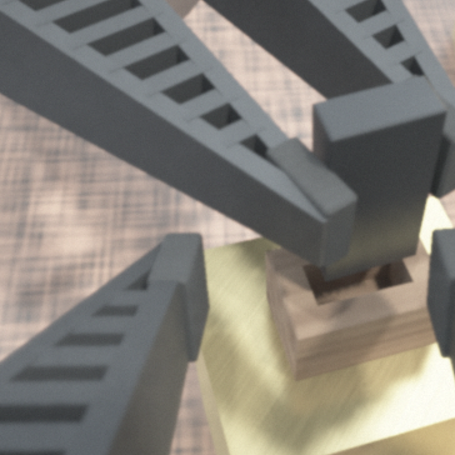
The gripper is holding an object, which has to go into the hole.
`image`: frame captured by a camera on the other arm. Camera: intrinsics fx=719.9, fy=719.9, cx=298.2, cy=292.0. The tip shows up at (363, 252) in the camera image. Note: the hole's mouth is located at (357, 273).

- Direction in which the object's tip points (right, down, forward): [0.01, 0.54, 0.84]
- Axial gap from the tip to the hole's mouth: 0.0056 m
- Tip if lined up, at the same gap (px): (360, 255)
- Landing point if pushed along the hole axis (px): (359, 271)
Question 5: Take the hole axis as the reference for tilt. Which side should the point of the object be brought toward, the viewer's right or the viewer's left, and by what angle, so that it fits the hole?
The viewer's left, 2°
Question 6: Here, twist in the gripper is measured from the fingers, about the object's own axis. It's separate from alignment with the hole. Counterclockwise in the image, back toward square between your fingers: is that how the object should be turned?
Yes
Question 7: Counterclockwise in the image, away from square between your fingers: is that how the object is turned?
No
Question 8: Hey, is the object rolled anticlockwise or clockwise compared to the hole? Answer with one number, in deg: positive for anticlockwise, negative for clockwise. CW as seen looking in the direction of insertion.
1
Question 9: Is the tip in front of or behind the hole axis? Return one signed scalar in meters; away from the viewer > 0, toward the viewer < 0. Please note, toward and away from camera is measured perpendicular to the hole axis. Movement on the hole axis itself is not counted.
0.0006
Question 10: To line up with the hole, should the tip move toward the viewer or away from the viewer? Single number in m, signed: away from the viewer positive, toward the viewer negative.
-0.0006
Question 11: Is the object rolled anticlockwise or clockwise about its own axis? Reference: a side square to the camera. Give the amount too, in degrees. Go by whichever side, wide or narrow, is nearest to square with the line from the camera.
Anticlockwise, 27°
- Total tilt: 2°
